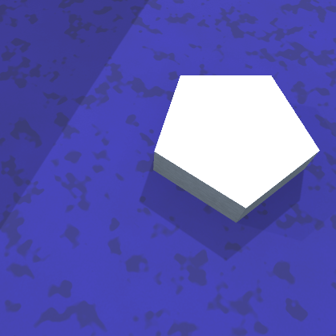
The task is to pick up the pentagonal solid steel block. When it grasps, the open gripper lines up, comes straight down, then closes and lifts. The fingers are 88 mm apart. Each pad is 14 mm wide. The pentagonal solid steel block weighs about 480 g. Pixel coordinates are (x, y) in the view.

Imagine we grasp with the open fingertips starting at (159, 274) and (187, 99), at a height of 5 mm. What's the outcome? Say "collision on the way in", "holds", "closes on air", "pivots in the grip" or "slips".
collision on the way in
